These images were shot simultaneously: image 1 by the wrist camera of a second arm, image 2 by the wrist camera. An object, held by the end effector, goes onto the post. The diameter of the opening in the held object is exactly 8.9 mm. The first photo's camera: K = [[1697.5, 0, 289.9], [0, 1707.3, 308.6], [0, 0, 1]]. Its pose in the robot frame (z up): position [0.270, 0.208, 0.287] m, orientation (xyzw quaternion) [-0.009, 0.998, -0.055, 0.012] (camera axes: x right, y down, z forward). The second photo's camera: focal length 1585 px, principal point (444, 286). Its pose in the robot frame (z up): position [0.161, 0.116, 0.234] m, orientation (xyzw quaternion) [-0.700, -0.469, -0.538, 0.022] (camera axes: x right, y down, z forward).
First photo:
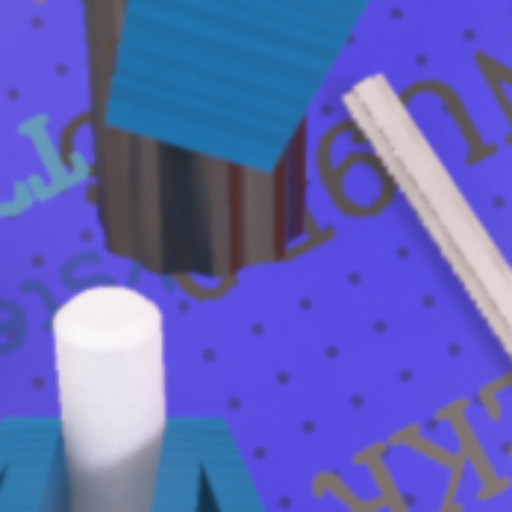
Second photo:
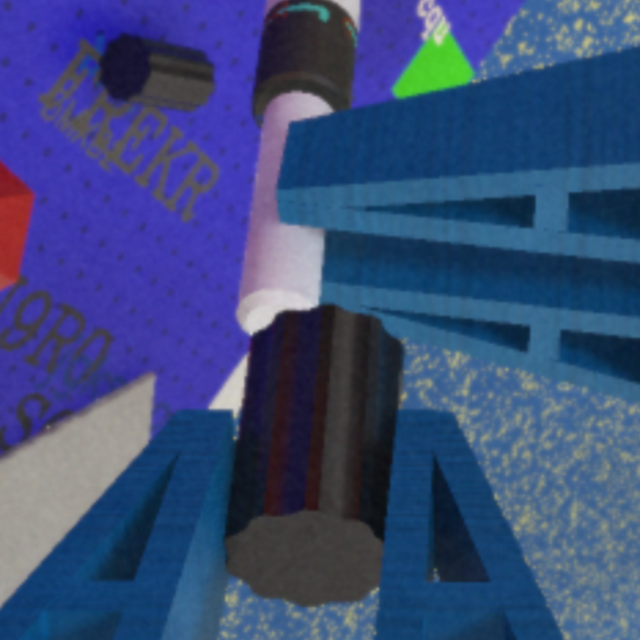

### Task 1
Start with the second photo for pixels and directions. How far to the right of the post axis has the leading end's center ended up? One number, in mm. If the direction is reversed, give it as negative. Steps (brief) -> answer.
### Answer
Leading end at (327, 356), post at (275, 324)
Gap along the axis ≈ 11.5 mm
Pushed straight on, it lands at (334, 270)
Its miss has a component of 52.8 px to the right
Scale that way ≈ 9.61 px/mm
Offset = 52.8 / 9.61 = 5.5 mm
Answer: 5.5
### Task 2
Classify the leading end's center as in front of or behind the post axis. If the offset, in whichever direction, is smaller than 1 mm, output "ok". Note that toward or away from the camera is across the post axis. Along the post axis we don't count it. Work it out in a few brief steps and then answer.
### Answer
The second photo: leading end at (327, 356), post at (275, 324)
The first photo: leading end at (202, 224), post at (106, 308)
Let g be the gap along the axis, d the offset away from the second photo's camera, and s the offset to the right in the second photo
s ≈ 5.5 mm
In the second photo it looks 2.5 mm out along the axis: 0.75 g + 0.66 d - 0.01 s = 2.5
In the first photo it looks 7.4 mm across the axis (right is positive): -0.96 d - 0.27 s = 7.4
Solving: g = 11.6 mm, d = -9.3 mm
Answer: In front
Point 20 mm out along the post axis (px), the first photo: (91, 80)
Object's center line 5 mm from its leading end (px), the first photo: (200, 163)
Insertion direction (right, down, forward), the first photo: [0.00, 0.85, 0.53]
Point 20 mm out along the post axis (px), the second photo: (258, 477)
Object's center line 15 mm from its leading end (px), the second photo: (316, 481)
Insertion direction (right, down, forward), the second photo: [0.01, -0.73, 0.68]
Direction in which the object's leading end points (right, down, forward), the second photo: [0.01, -0.73, 0.68]
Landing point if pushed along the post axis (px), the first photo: (206, 355)
